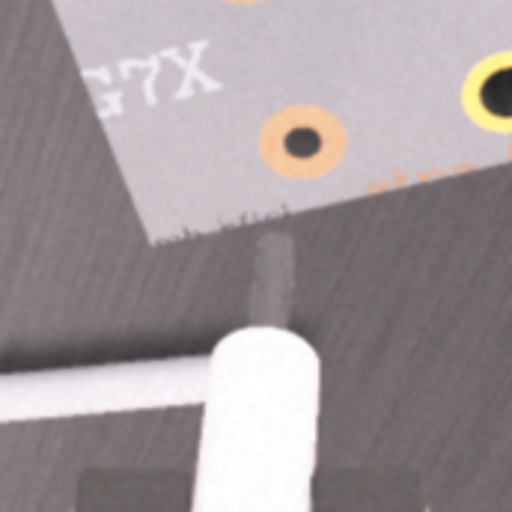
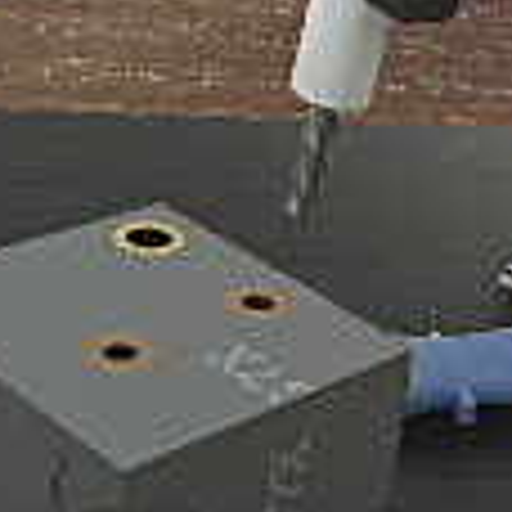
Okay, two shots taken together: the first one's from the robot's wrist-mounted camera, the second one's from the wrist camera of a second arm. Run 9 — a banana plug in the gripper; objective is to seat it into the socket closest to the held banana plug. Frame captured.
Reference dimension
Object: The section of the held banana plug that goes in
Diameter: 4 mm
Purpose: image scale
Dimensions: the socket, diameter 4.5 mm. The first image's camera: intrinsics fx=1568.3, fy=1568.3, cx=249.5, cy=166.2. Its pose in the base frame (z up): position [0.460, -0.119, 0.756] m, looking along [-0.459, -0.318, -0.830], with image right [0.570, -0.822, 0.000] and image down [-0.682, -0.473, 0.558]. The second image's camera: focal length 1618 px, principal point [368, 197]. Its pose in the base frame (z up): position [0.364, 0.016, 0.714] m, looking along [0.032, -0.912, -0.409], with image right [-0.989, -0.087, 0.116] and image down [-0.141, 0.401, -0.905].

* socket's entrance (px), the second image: [257, 303]
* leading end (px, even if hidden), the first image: [277, 241]
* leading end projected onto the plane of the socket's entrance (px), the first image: [275, 166]
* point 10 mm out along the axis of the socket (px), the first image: [305, 193]
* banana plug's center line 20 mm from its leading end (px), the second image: [333, 78]
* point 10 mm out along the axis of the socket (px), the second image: [264, 237]
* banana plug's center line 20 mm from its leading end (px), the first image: [263, 381]
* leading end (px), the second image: [299, 215]
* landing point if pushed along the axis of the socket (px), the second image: [289, 310]
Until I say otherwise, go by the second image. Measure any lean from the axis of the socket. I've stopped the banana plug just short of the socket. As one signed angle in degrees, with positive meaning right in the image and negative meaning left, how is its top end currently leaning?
7°
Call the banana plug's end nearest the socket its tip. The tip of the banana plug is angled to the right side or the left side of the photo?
It is angled to the left side.
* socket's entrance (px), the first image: [302, 142]
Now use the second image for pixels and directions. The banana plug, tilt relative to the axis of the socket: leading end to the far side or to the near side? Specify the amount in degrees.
1° to the far side
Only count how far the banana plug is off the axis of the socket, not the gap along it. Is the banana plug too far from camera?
No
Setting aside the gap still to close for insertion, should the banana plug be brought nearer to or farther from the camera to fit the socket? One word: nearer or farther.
farther
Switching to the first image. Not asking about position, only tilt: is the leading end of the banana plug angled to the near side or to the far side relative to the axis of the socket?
near side
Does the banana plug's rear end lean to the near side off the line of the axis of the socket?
no
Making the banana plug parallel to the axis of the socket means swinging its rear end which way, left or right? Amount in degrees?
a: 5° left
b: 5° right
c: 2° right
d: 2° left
b
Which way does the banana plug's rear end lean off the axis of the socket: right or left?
left
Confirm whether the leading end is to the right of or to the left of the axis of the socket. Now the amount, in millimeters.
3.2 mm left
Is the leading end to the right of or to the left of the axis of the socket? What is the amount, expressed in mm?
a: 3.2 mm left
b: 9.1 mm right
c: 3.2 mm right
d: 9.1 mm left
a
